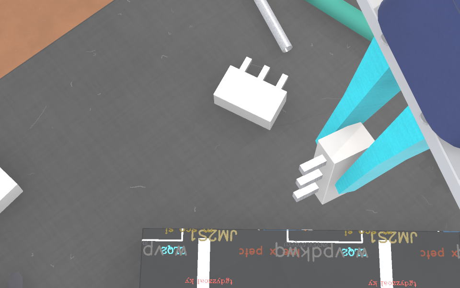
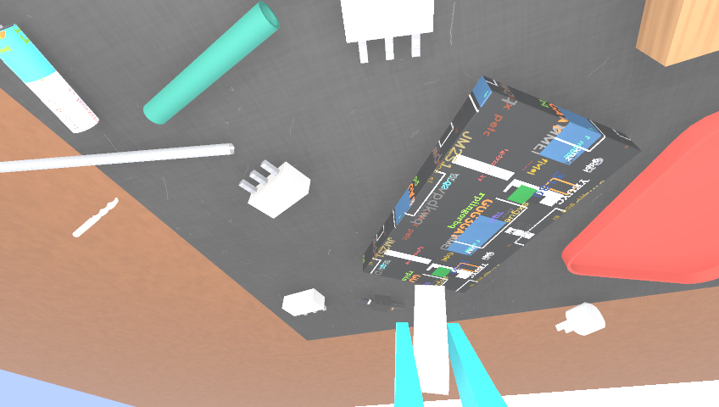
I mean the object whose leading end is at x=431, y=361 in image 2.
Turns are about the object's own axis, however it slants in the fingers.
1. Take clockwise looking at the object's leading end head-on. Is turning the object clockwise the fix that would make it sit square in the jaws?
Yes

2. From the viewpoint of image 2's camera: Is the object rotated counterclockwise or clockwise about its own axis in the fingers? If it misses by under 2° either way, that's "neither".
Clockwise

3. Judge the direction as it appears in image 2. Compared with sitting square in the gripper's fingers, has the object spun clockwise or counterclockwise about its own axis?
Clockwise
